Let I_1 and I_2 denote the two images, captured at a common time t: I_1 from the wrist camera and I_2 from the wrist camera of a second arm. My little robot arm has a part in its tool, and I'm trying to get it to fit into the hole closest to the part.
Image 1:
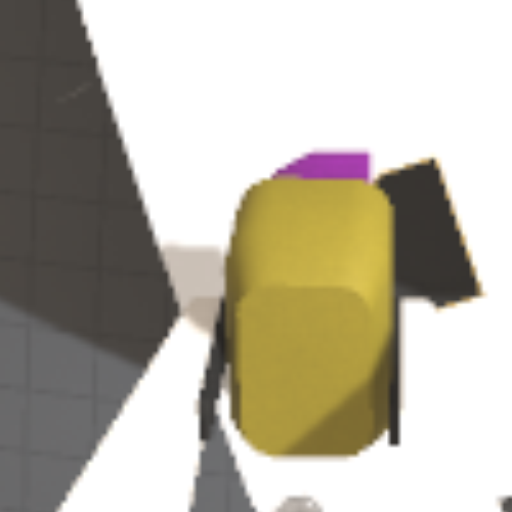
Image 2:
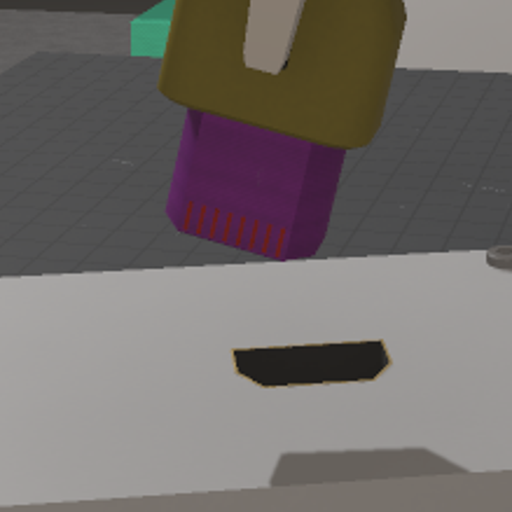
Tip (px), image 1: [323, 222]
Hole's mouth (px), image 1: [414, 240]
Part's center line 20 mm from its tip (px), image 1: [313, 303]
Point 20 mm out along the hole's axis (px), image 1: [410, 276]
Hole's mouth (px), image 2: [313, 364]
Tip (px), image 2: [241, 232]
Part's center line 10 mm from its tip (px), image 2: [259, 151]
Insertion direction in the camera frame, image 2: [0.02, 0.98, 0.19]
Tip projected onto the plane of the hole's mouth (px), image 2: [244, 394]
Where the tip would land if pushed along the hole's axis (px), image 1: [334, 191]

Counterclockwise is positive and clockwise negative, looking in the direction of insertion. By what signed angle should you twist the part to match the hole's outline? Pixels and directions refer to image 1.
+18°

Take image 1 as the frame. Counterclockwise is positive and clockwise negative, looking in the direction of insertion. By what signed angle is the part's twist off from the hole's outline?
-18°

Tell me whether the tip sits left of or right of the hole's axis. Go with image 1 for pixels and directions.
Left

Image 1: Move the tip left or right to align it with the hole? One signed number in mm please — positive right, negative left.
9.8

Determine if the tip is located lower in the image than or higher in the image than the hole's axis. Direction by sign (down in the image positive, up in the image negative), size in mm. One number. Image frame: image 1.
-6.3

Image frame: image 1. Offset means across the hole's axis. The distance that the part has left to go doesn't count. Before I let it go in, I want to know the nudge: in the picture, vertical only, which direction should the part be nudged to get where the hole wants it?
Down

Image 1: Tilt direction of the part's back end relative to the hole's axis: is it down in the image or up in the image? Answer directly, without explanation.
Down

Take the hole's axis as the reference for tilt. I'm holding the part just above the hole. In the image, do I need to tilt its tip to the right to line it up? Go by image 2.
Yes

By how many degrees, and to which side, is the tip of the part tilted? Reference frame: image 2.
14° to the left
